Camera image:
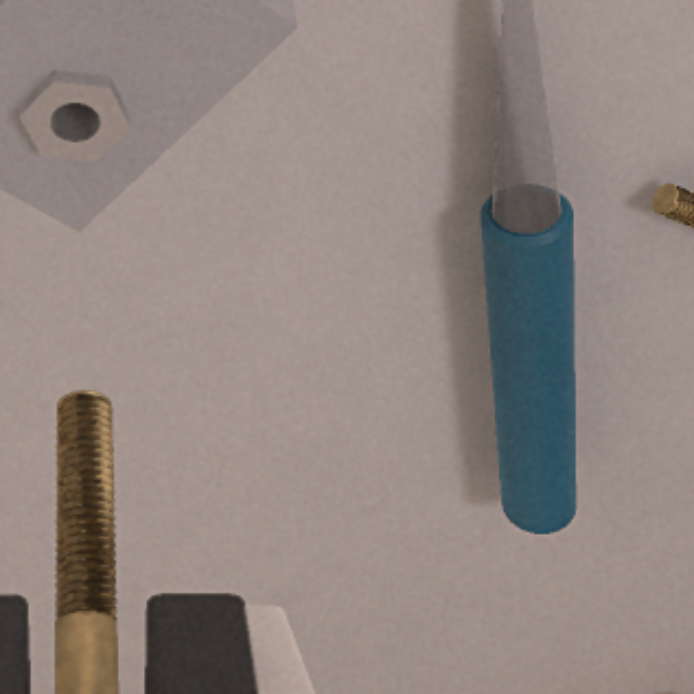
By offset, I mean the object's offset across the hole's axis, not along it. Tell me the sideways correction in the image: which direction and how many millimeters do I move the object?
Left, 0.8 mm
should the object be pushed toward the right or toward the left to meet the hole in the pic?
toward the left
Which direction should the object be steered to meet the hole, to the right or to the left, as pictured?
It should be steered to the left.
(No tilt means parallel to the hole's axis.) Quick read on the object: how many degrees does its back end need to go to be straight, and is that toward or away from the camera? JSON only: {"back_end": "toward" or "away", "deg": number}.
{"back_end": "toward", "deg": 5.7}
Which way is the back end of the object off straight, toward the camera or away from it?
Away from the camera, by 5.7°.
